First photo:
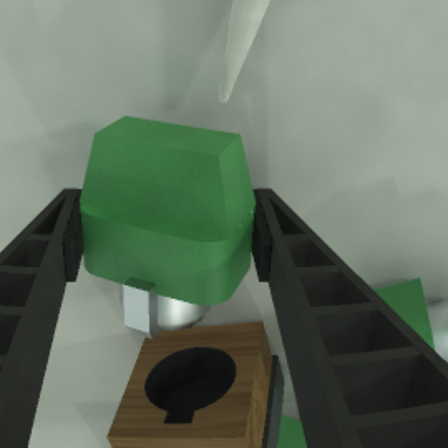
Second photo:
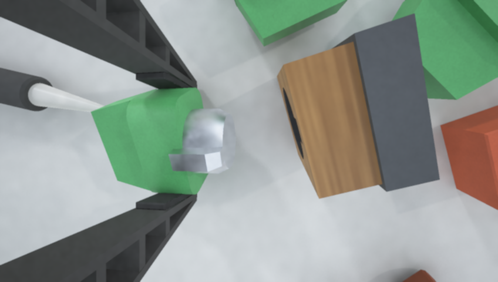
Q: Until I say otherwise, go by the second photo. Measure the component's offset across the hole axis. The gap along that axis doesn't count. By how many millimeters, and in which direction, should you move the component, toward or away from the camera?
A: 3 mm toward the camera

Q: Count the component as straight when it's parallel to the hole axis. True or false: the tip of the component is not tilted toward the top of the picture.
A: True
